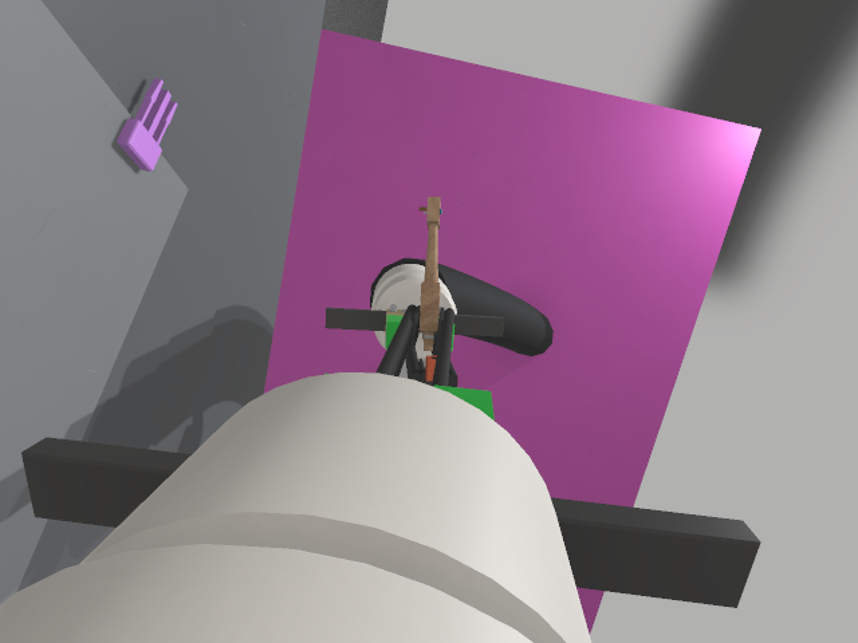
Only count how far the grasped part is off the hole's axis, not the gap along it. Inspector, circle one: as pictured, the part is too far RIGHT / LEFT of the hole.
Left
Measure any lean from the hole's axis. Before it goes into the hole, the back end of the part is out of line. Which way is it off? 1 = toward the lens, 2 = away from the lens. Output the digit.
2
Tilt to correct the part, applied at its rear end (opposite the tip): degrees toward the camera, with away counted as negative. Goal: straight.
14°
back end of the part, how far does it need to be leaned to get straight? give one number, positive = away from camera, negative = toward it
-14°
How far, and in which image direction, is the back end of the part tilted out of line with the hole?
2° to the left
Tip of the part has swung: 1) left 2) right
2
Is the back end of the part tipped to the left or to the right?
left
